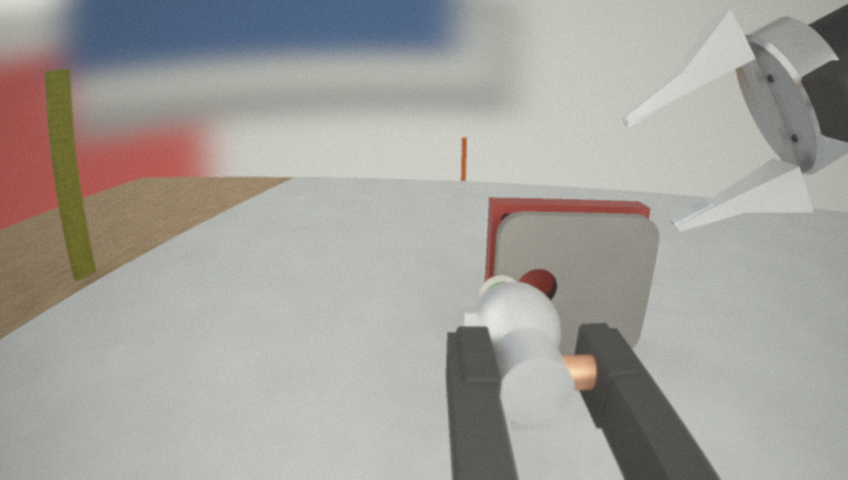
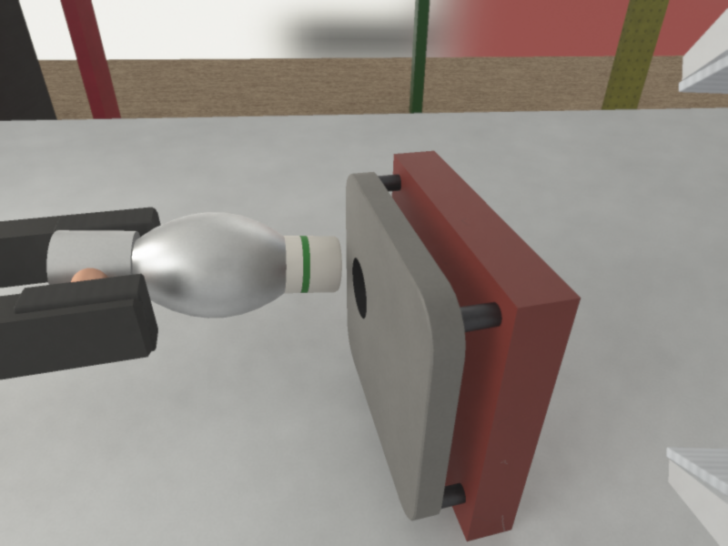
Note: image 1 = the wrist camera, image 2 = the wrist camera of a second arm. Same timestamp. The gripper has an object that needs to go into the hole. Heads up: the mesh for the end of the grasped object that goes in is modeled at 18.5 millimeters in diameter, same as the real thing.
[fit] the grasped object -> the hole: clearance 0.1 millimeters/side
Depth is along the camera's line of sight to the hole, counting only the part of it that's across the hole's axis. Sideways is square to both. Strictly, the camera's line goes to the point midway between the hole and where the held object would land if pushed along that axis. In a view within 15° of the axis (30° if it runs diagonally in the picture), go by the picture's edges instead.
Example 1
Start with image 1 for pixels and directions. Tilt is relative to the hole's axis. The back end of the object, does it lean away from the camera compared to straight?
No
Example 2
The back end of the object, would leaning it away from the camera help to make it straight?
Yes
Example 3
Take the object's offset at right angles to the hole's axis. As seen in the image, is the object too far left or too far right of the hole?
Too far left
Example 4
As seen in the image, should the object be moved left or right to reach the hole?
Right
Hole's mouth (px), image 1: [537, 288]
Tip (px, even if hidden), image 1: [500, 295]
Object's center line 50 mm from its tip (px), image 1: [518, 344]
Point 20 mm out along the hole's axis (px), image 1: [547, 309]
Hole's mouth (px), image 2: [359, 288]
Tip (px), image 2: [336, 264]
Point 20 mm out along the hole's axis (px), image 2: [293, 297]
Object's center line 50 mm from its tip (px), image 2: [174, 265]
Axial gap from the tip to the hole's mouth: 3.5 mm
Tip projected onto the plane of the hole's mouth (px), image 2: [347, 262]
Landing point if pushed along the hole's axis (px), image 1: [498, 292]
